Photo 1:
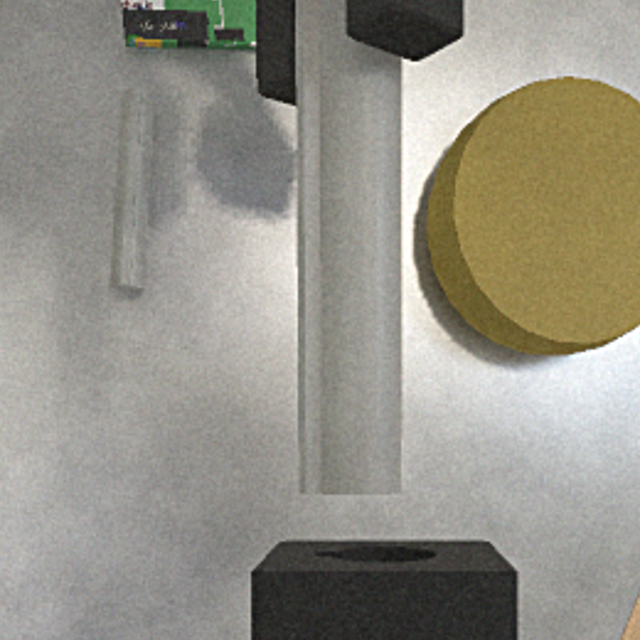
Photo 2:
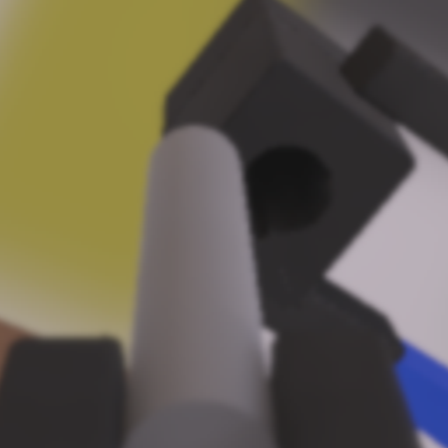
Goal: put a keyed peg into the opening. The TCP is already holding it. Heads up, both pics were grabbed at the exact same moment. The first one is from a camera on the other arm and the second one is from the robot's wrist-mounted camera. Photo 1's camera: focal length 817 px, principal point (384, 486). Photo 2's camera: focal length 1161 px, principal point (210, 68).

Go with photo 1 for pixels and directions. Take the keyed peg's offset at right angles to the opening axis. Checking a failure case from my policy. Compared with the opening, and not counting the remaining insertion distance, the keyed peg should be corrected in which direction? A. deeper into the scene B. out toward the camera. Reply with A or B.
B

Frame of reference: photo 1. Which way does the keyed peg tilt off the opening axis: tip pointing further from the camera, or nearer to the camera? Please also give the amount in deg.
0°

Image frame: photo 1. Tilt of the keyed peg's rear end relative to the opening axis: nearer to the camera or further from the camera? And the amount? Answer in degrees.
0°

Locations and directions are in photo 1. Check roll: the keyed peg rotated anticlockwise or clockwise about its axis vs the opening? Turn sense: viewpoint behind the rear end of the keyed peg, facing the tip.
anticlockwise

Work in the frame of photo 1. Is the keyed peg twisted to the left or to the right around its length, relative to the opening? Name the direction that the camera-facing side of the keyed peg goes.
right
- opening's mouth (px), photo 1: (384, 553)
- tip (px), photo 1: (357, 491)
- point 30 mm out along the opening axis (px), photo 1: (384, 289)
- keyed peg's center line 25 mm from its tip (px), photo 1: (357, 296)
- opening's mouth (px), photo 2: (286, 189)
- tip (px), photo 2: (194, 170)
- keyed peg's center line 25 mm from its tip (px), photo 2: (195, 249)
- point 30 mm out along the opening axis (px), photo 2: (309, 287)
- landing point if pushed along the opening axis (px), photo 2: (193, 154)
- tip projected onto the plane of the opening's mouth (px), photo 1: (357, 539)

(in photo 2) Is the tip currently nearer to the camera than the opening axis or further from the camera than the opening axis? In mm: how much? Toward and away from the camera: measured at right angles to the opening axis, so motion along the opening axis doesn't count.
6.5 mm nearer
